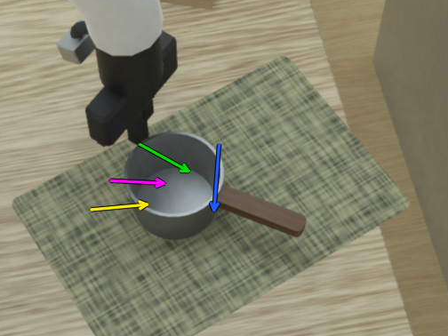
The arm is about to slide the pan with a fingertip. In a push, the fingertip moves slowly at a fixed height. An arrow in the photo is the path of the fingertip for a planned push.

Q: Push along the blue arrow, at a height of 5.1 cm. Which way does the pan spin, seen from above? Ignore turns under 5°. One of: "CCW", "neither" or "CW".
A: CW
